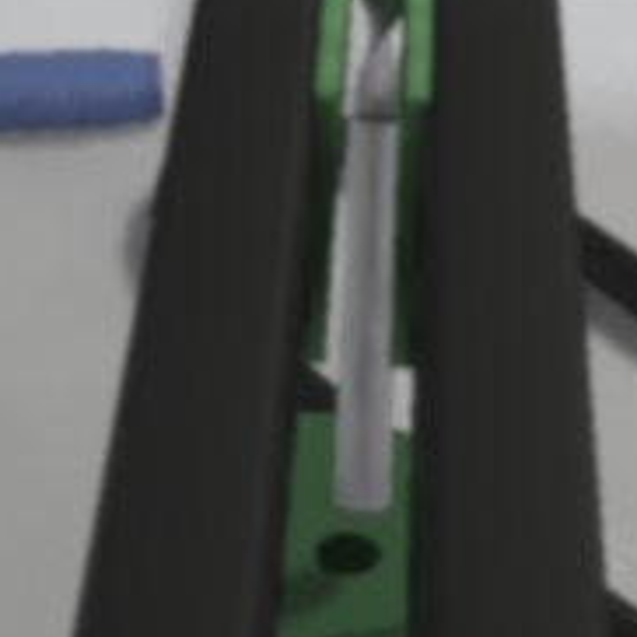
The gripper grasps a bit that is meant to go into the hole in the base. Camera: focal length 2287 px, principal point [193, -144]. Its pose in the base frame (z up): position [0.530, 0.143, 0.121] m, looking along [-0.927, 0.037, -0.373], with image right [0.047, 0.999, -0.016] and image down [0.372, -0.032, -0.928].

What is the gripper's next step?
Swing the bit's upper end 15.1 degrees toward the camera, pivoting on its leading end. Move the bit 0.9 mm left. Then slide it straight in.

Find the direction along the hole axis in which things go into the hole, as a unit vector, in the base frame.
[0.00, 0.00, -1.00]

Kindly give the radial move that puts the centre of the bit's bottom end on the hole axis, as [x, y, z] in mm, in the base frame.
[-0.2, -0.9, 0.0]

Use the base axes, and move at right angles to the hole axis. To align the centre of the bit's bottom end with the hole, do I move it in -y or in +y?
-y
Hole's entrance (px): [347, 553]
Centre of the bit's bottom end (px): [361, 505]
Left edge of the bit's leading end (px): [333, 504]
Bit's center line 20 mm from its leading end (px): [372, 223]
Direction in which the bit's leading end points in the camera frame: [-0.03, 0.99, 0.12]
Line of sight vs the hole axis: 51.2 degrees
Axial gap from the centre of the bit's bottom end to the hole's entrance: 4.2 mm
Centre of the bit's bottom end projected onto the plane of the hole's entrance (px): [360, 555]
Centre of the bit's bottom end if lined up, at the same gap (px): [348, 504]
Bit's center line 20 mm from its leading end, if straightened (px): [365, 255]
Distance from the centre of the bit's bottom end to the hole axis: 0.9 mm
